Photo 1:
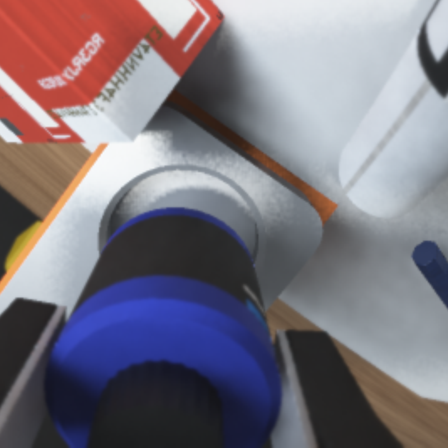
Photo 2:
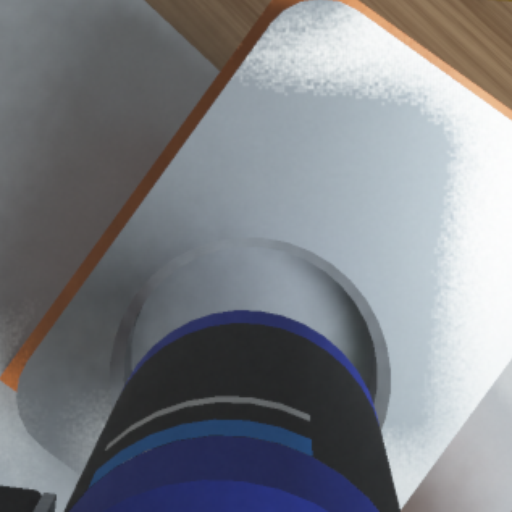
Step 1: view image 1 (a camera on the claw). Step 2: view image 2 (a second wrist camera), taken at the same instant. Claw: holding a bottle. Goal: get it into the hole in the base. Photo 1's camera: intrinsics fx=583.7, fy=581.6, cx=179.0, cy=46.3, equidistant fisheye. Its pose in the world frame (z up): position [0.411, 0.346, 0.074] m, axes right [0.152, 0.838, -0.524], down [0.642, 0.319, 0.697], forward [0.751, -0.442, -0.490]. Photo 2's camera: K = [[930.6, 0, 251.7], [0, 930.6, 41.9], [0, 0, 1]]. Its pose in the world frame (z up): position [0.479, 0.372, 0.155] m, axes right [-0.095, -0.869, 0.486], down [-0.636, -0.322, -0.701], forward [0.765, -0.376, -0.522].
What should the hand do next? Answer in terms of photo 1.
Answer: It's lined up and straight, so push it straight in.
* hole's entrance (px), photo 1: [181, 245]
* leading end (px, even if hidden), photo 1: [176, 278]
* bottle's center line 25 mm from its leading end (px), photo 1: [170, 326]
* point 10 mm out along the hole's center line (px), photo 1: [180, 258]
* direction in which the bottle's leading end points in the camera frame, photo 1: [0.04, 0.00, 1.00]
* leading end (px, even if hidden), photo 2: [246, 438]
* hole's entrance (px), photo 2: [249, 378]
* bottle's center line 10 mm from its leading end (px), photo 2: [242, 471]
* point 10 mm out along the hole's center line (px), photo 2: [247, 401]
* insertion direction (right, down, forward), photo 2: [0.04, 0.00, 1.00]
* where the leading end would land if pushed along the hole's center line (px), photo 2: [252, 377]
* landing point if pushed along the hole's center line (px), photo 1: [180, 245]
